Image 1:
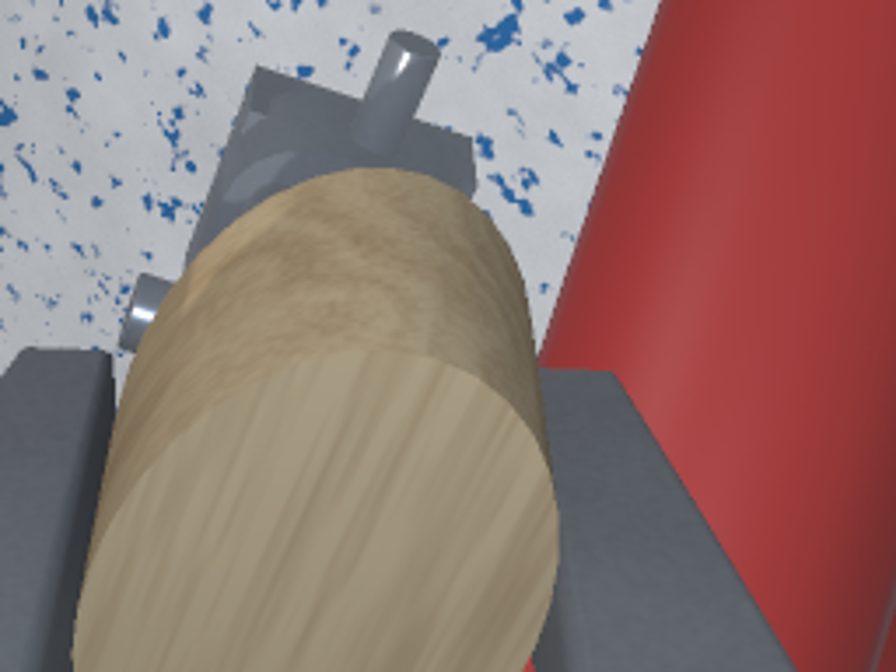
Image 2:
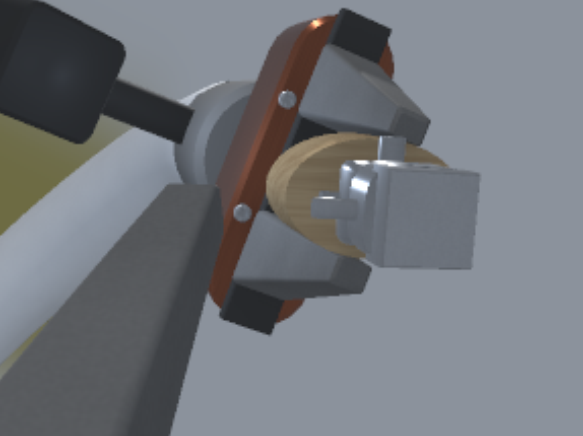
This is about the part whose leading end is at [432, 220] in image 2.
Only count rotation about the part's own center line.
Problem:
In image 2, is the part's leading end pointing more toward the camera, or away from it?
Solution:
Toward
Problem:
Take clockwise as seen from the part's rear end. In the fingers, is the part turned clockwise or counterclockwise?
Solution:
Clockwise
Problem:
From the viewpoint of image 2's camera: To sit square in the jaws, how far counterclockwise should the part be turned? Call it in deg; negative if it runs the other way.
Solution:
-18
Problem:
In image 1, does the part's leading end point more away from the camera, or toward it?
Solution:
Away
